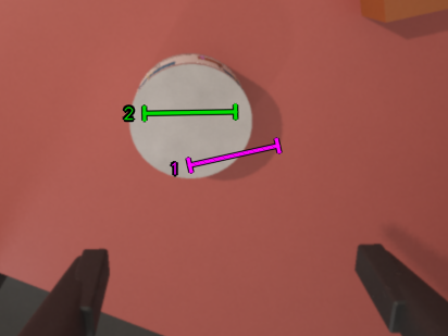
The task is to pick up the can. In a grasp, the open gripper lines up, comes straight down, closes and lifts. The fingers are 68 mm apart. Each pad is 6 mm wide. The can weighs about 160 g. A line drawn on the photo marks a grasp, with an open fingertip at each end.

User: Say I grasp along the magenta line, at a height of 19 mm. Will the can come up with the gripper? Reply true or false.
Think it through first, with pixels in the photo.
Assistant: Open fingertips: (189, 165) and (277, 145)
Way in: a finger hits the can at (187, 170).
Answer: false
